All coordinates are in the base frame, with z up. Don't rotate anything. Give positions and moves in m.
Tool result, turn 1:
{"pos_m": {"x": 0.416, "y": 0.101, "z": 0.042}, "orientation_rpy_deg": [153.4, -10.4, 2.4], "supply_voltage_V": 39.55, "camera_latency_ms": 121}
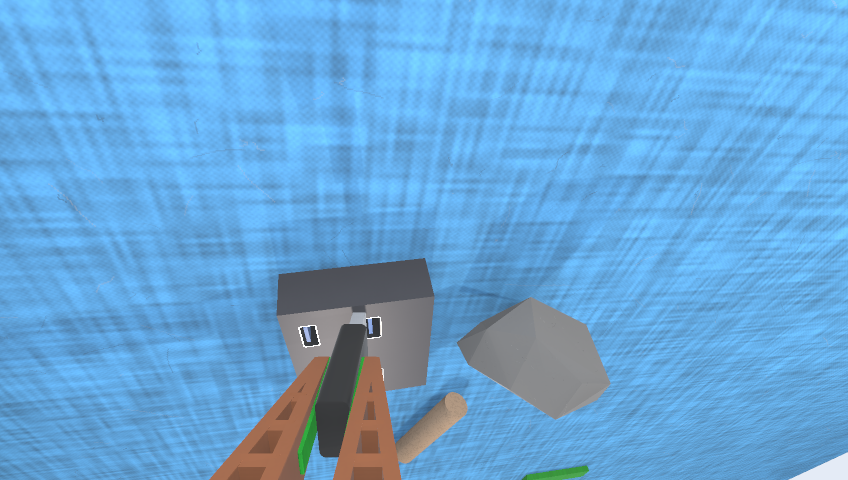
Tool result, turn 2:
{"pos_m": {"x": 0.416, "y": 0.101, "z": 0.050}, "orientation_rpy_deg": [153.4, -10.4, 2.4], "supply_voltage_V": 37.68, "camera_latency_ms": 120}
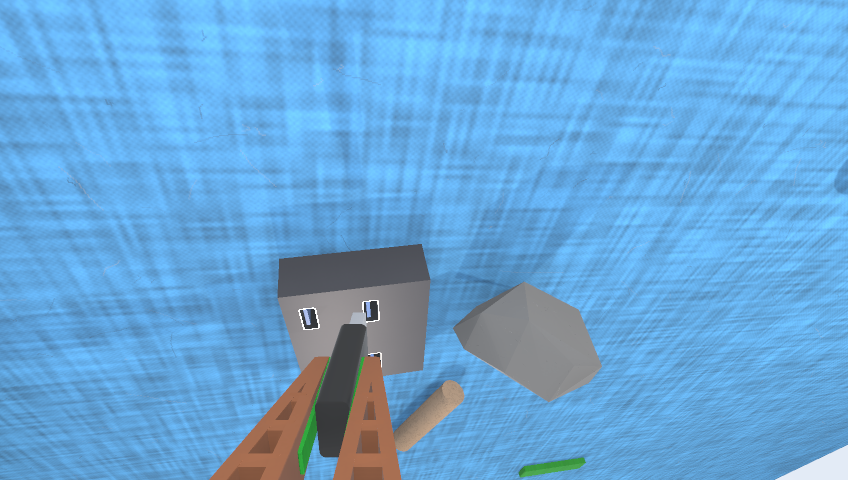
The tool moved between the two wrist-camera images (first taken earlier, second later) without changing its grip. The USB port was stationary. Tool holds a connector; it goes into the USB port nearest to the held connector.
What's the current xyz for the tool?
{"x": 0.416, "y": 0.101, "z": 0.050}
